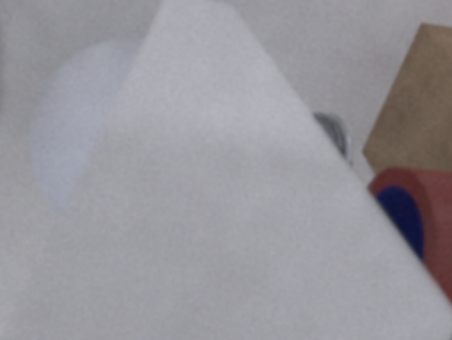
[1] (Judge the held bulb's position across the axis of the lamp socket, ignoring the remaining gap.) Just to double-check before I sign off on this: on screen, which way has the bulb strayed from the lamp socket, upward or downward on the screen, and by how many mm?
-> Upward, 9 mm
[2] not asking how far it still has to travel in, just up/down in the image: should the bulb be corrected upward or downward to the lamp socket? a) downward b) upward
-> a
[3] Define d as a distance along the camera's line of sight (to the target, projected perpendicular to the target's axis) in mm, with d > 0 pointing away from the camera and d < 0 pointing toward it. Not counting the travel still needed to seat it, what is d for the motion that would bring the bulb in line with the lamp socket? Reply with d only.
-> -11
